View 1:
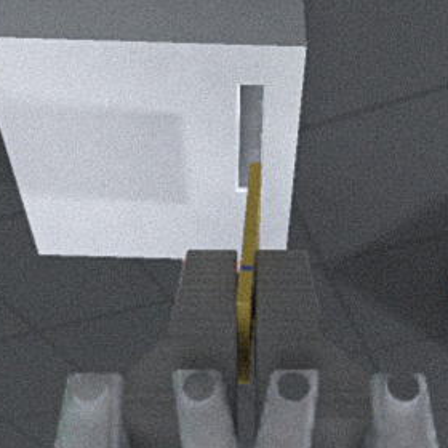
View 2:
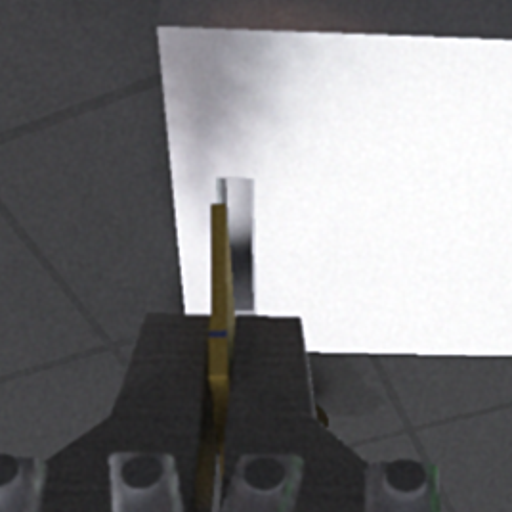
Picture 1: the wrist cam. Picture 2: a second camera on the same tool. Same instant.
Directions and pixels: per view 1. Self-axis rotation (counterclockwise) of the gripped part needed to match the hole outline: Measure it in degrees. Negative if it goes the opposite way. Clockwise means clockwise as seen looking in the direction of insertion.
-1

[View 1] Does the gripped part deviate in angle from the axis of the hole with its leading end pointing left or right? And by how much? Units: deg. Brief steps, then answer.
Leading end at (255, 208)
30 mm back along its center line: (244, 337)
If it were straight, that would be at (253, 337)
The difference has a component of 9.1 px left
At about 6.02 px/mm, that's 9.1 / 6.02 = 1.5 mm
Its rear end leans asin(1.5 / 30) = 3° that way, so its leading end points right
Final answer: right, 3°

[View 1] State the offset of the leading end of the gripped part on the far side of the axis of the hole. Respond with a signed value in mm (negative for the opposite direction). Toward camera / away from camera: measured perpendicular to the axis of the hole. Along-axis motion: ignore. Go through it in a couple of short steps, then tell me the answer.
View 1: leading end at (255, 208), hole at (250, 142)
View 2: leading end at (224, 270), hole at (238, 251)
Let g be the gap along the axis, d the offset away from view 1's camera, and s the offset to the right in view 1
s ≈ 1.2 mm
In view 1 it looks 12.5 mm out along the axis: 0.65 g + 0.76 d - 0.01 s = 12.5
In view 2 it looks 2.8 mm out along the axis: 0.65 g - 0.76 d + 0.07 s = 2.8
Solving: g = 11.7 mm, d = 6.4 mm
Final answer: 6.4
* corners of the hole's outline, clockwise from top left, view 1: (239, 86), (264, 87), (259, 190), (238, 189)
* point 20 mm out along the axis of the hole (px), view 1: (248, 215)
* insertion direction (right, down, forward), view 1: [0.02, -0.76, 0.65]
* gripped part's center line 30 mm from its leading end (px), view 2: (225, 430)
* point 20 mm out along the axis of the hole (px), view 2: (232, 342)
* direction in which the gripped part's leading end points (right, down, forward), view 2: [-0.08, -0.79, 0.61]
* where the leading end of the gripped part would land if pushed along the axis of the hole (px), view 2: (227, 218)
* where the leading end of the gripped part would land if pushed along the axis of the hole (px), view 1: (255, 166)

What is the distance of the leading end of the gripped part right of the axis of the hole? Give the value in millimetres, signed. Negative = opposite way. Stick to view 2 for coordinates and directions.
-1.9
